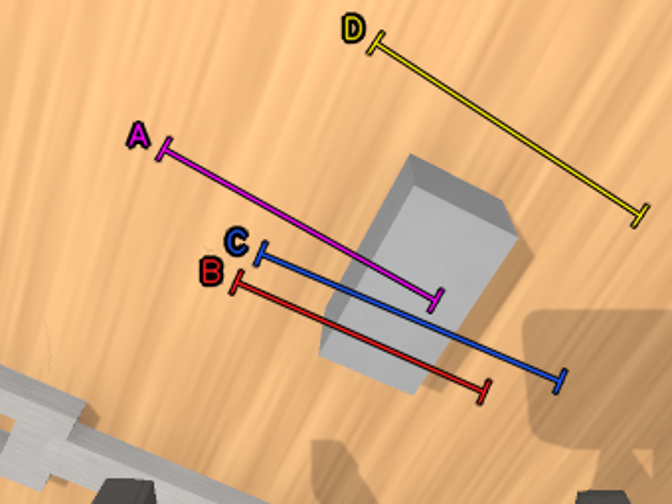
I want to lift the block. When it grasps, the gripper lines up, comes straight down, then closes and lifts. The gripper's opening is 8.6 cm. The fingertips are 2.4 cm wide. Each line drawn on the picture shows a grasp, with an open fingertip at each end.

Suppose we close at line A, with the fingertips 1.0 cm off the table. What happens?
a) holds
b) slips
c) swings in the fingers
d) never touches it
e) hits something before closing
e
